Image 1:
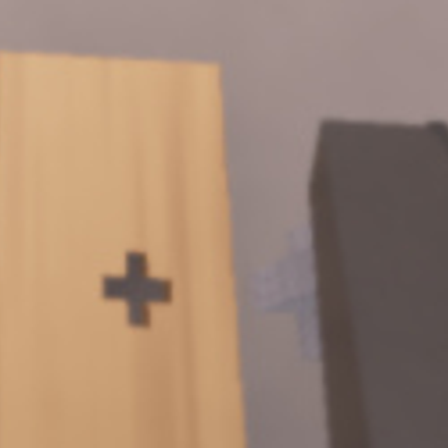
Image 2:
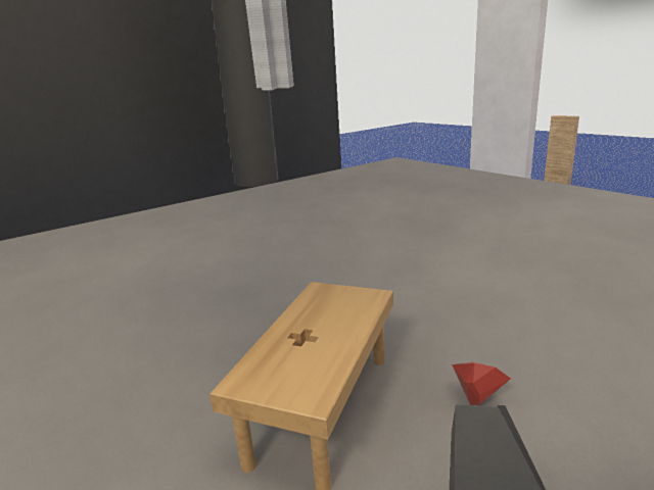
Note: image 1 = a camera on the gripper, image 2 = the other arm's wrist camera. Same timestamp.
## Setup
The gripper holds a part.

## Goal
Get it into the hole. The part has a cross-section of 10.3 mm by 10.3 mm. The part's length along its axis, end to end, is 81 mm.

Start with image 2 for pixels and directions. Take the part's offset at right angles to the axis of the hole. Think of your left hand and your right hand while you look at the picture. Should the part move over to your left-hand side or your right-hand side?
It should move over to the right-hand side.

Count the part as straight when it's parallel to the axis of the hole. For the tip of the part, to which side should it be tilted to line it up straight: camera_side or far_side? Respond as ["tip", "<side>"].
["tip", "camera_side"]

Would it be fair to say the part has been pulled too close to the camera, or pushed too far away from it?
pulled

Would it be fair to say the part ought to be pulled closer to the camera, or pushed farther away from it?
pushed
